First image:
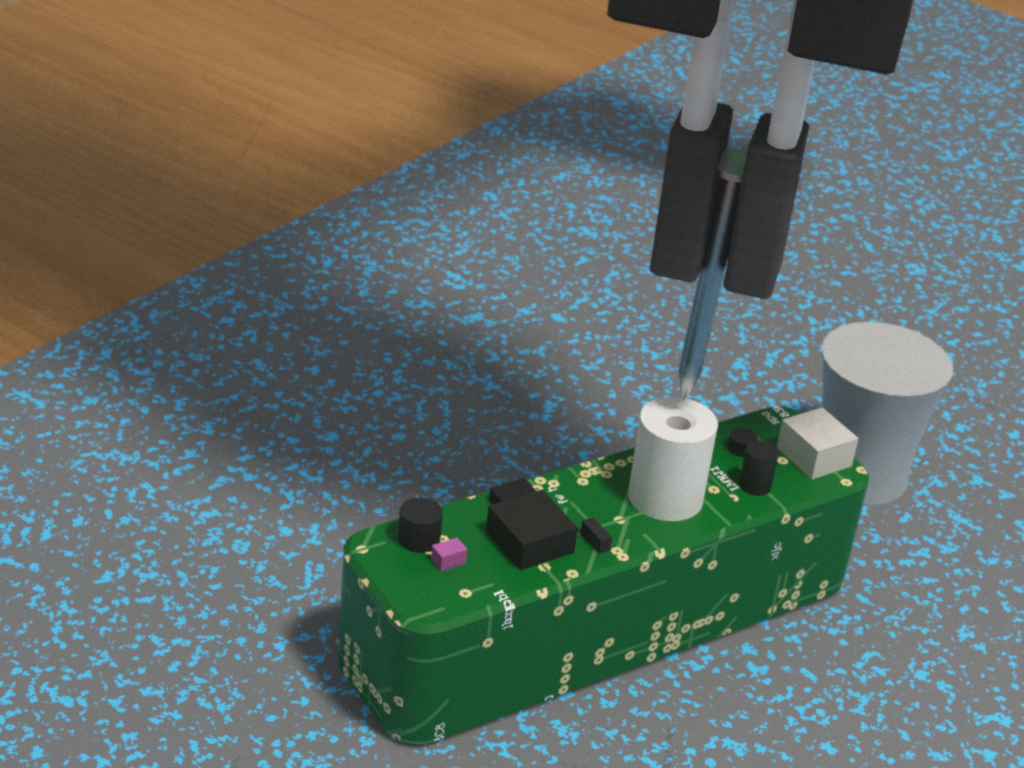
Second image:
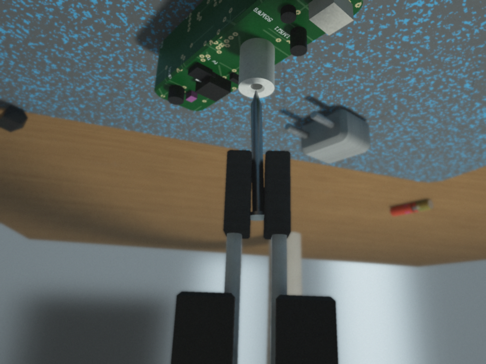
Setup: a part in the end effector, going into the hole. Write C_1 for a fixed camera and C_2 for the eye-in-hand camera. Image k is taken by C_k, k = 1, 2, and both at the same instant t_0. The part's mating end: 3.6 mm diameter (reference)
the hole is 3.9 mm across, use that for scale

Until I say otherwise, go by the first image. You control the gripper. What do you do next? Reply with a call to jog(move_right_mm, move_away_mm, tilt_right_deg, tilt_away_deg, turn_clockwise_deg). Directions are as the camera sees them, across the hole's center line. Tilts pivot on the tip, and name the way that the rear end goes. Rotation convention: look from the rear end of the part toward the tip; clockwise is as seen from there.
jog(-0.2, -2.1, -2, 0, 0)
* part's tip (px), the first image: [683, 399]
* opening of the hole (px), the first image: [679, 419]
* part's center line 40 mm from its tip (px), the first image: [734, 172]
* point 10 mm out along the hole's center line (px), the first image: [688, 365]
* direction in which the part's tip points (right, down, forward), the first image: [-0.13, 0.81, 0.58]
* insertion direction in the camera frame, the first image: [-0.09, 0.82, 0.57]
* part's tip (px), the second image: [256, 90]
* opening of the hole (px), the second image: [256, 88]
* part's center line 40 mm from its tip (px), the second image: [258, 212]
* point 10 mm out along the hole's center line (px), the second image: [255, 115]
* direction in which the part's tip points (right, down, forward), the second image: [-0.01, -0.95, 0.31]
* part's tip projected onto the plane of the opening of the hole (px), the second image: [256, 84]
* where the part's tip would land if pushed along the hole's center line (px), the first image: [681, 411]
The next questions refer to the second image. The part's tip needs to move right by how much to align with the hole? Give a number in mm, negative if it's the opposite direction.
0
